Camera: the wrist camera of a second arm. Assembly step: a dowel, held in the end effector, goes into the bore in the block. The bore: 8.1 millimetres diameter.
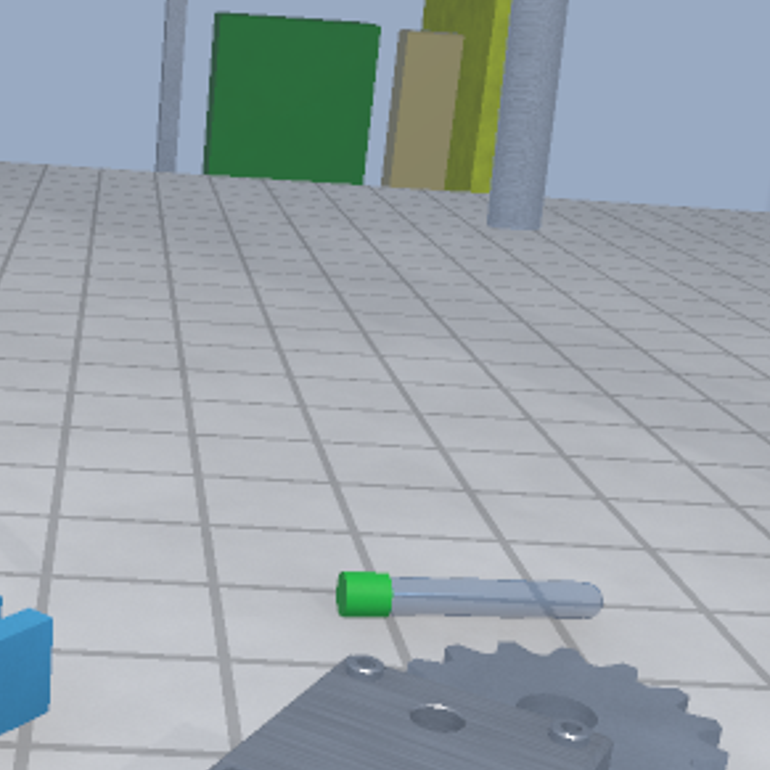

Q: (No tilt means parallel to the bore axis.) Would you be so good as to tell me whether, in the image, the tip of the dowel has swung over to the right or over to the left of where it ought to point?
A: It has swung 2° over to the right.
